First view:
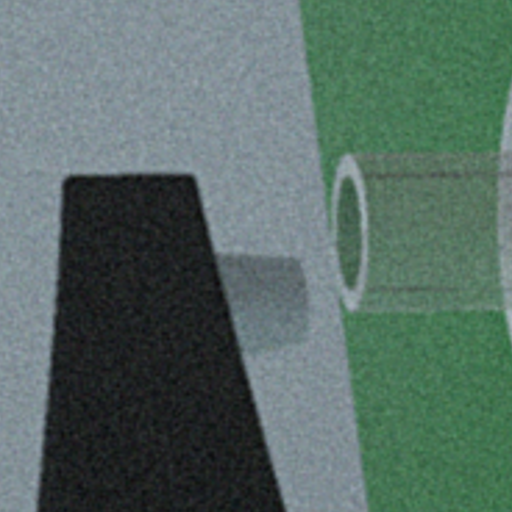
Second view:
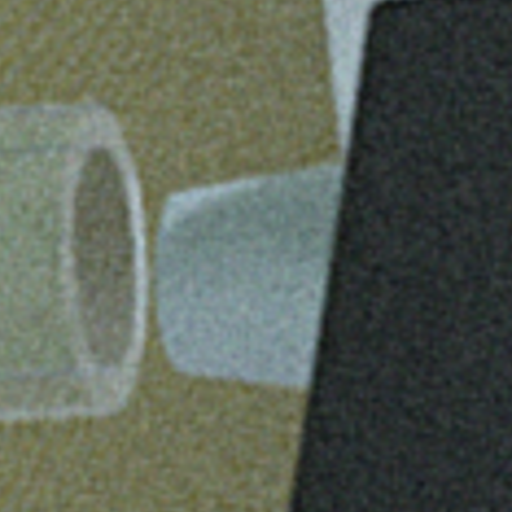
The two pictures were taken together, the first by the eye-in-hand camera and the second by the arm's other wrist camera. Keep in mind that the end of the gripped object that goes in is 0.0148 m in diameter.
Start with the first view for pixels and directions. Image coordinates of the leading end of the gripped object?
x=299, y=300

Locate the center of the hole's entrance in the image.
x=348, y=232

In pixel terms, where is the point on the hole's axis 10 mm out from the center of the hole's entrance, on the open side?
x=273, y=232

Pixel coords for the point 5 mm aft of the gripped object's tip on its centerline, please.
x=261, y=302

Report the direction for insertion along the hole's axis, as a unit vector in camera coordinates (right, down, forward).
[1.00, -0.01, 0.00]

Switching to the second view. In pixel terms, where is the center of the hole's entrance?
x=106, y=258

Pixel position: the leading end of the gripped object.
x=182, y=282

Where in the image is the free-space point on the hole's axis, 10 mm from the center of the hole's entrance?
x=253, y=251

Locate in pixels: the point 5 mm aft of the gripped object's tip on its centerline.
x=260, y=280

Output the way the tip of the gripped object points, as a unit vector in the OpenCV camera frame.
[-0.99, 0.03, 0.10]

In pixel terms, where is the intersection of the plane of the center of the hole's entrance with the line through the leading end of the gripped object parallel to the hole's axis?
x=69, y=288

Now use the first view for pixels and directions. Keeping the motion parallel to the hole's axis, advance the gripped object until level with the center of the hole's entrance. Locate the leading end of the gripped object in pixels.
x=354, y=300

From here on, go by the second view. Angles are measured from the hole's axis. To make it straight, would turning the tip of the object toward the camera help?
Yes

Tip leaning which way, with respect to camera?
Away from the camera.

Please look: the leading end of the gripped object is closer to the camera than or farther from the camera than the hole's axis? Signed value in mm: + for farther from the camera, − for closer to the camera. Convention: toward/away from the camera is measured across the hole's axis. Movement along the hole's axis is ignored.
-8.9

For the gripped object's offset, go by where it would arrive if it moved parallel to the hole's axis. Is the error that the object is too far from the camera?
No

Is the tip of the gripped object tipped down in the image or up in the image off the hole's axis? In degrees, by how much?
0.9° up

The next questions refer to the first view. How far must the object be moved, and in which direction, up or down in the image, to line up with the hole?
8.9 mm up
